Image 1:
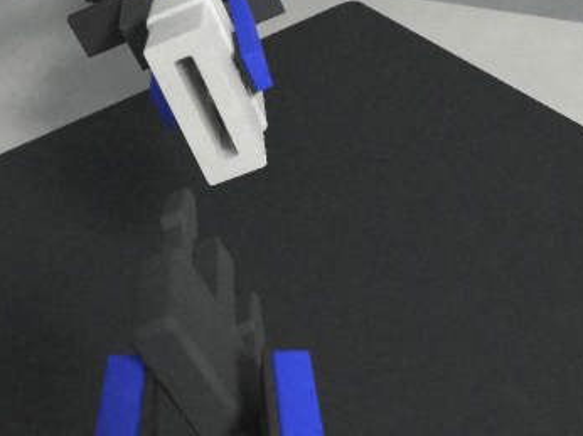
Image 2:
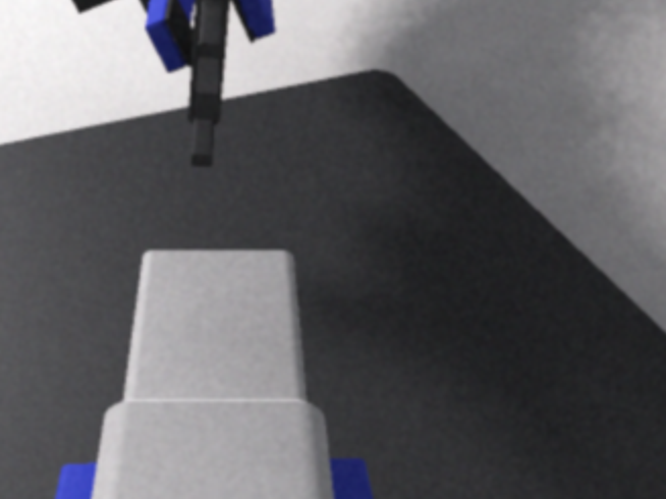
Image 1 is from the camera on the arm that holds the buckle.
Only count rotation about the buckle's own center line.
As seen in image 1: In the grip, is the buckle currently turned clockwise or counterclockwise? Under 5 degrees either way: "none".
counterclockwise
